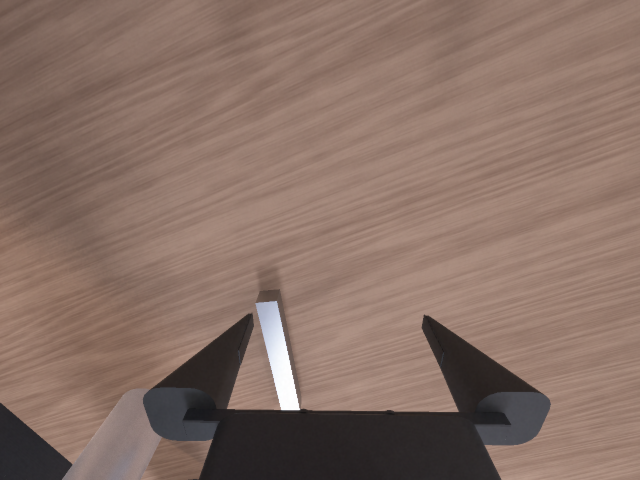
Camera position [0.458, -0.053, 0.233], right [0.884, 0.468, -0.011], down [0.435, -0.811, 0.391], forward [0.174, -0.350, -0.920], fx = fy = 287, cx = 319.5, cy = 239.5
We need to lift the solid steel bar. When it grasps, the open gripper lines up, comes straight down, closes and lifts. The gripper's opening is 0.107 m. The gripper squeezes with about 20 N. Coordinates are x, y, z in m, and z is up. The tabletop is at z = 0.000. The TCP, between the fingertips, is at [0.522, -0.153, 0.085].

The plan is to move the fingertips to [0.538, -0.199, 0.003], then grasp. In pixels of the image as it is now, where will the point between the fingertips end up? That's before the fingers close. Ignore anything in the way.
[324, 305]

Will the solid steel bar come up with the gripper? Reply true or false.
false

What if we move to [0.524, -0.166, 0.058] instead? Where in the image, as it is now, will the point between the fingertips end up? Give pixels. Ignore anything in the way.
[330, 309]

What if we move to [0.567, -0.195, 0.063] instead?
[360, 361]

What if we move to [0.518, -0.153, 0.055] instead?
[331, 291]

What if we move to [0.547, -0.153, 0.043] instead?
[363, 297]

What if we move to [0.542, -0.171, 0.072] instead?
[349, 337]

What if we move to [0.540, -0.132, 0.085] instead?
[380, 306]

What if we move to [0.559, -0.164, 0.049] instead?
[369, 318]

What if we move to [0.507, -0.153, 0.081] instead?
[317, 306]
